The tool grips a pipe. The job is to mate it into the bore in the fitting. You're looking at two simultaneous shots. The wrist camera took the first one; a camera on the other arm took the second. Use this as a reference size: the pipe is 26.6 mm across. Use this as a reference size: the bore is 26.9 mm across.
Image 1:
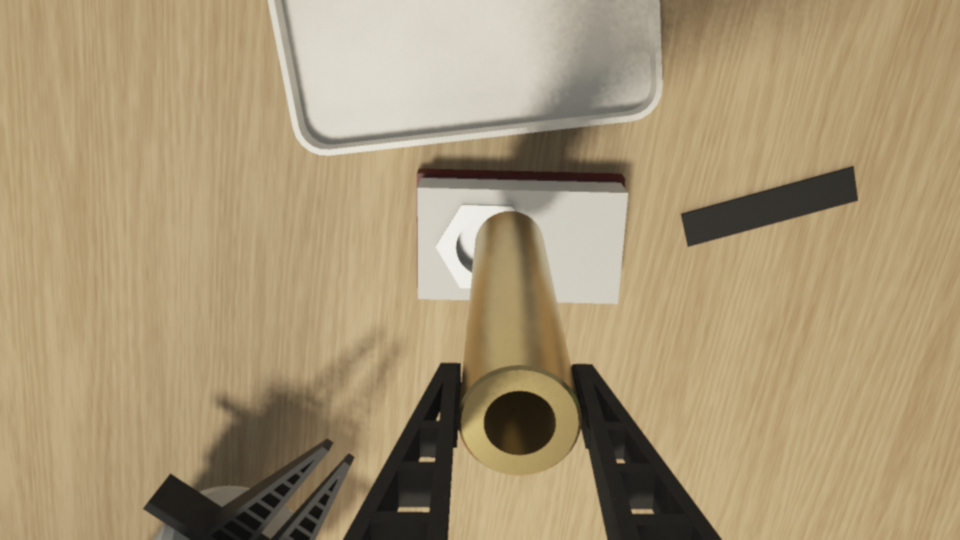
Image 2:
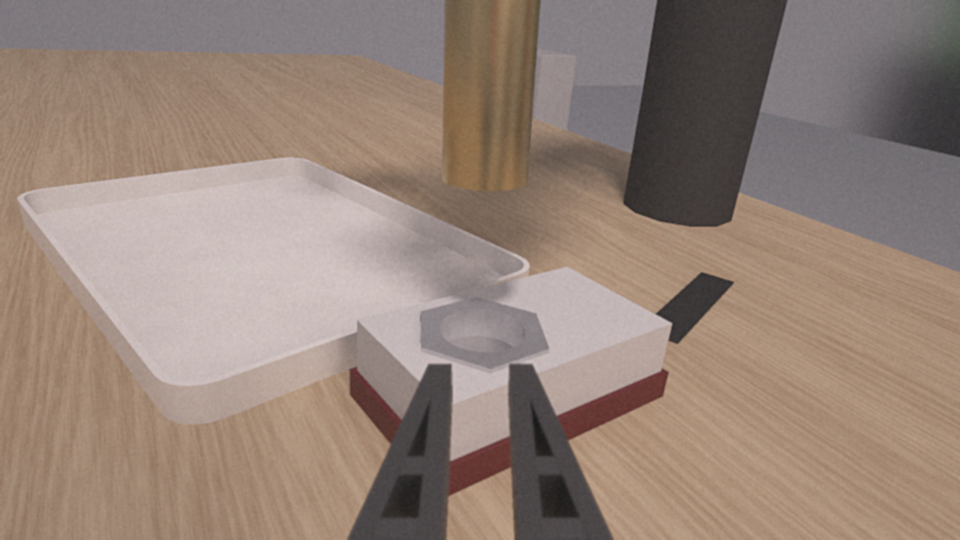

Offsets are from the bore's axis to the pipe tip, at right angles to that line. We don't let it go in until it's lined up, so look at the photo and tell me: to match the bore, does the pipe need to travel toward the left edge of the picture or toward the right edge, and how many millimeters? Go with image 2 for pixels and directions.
Toward the right edge, 3.1 mm

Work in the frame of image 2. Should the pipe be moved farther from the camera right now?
No

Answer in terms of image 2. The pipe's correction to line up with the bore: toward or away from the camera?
Toward

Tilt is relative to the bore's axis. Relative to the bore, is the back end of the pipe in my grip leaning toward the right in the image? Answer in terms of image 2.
No

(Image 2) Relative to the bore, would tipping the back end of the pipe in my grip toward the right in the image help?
Yes
